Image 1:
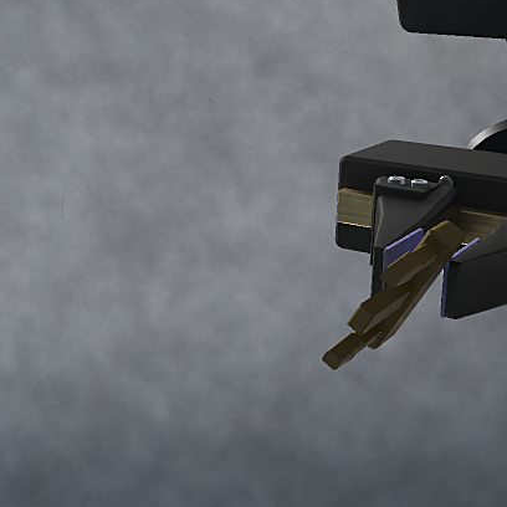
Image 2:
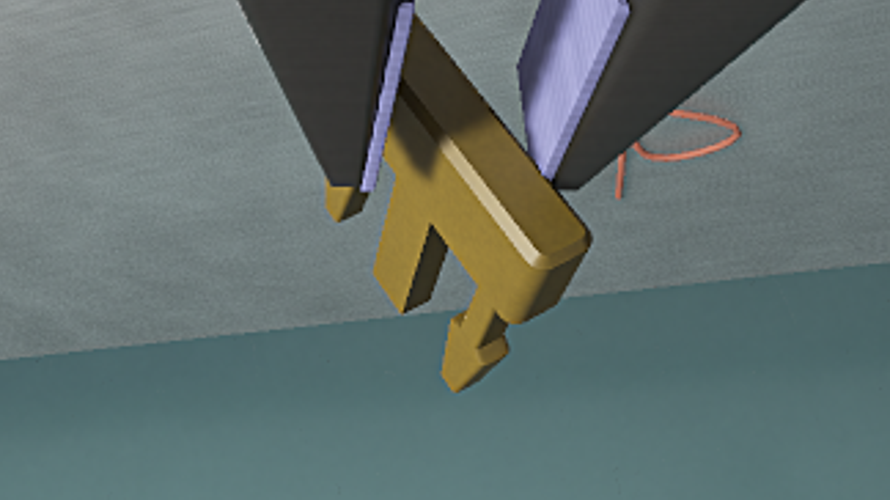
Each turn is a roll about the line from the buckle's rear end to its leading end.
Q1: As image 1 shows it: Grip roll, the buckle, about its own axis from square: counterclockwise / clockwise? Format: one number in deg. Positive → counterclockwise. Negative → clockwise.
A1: -30
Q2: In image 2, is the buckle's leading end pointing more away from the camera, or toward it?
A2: Away
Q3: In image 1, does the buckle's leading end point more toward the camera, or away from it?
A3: Toward
